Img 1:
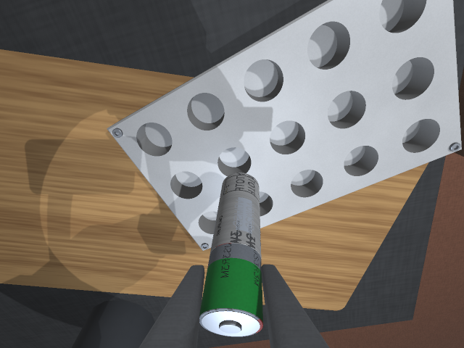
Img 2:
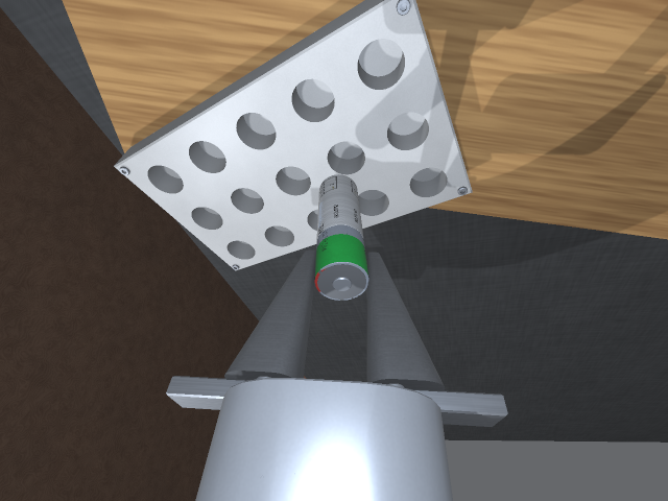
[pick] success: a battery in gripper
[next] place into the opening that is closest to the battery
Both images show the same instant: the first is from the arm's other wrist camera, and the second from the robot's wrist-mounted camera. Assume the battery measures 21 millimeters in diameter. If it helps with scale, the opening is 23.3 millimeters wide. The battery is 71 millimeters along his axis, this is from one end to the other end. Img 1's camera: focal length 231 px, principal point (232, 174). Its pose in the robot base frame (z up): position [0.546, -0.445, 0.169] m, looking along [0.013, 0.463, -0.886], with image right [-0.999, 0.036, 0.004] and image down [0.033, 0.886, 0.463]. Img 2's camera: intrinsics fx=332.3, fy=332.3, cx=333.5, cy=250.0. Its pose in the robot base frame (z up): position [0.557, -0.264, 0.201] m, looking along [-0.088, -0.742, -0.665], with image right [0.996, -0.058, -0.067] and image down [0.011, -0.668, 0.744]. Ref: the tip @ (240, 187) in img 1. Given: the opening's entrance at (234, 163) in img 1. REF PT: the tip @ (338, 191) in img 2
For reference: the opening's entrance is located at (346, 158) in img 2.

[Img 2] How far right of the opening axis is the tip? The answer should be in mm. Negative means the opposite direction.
-3.0

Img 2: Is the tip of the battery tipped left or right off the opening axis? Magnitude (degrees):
4° left

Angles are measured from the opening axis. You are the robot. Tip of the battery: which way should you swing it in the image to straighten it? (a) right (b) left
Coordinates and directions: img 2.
a

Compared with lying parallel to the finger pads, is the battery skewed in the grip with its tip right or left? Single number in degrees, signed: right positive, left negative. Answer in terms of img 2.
-5

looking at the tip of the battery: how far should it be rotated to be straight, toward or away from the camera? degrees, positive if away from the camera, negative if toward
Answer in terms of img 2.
-9°

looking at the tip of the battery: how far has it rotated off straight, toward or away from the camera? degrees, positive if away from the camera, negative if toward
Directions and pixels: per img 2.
+9°
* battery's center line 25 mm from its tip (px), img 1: (238, 220)
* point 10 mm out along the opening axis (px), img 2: (345, 168)
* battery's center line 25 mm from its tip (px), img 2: (339, 217)
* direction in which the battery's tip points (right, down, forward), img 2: [-0.01, -0.64, 0.77]
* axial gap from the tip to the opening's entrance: 32.4 mm
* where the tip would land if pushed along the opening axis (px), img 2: (341, 158)
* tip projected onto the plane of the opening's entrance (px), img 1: (238, 163)
